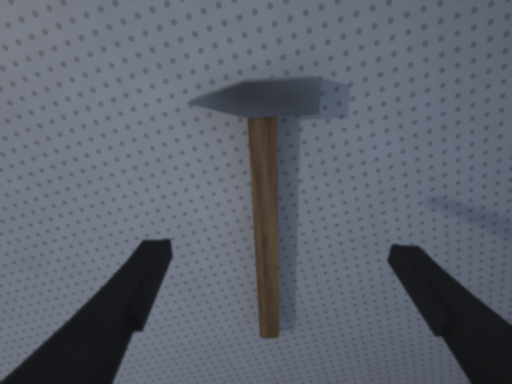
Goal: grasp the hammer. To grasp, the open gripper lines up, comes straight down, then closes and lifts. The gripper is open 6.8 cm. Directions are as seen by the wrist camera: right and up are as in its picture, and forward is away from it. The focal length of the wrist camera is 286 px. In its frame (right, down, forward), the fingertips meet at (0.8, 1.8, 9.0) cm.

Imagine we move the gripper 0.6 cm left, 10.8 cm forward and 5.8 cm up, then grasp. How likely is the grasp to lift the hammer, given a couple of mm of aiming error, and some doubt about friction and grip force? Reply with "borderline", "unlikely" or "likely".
likely
